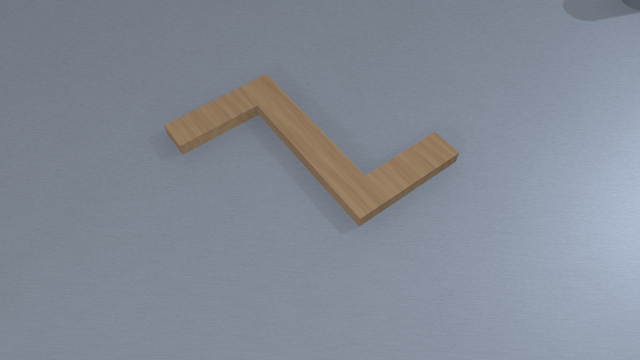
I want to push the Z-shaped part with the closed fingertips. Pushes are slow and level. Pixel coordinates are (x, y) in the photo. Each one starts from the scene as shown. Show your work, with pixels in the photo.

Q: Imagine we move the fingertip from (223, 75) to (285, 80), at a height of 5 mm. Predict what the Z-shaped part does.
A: Center of mass: (308, 143)
Looking along the push, its line passes 66 mm left of the center of mass.
Pushing on the left turns it clockwise.
Answer: It slides, and turns clockwise by about 10° (seen from above).

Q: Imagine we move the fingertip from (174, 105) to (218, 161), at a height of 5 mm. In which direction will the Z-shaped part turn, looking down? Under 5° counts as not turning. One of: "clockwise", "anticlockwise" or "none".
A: Center of mass: (308, 143)
Looking along the push, its line passes 66 mm right of the center of mass.
Pushing on the right turns it counterclockwise.
Answer: anticlockwise

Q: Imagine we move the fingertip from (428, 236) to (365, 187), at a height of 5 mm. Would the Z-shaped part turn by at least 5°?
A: Center of mass: (308, 143)
The line of the push goes through the center of mass.
That leaves almost no lever to turn it.
Answer: No.
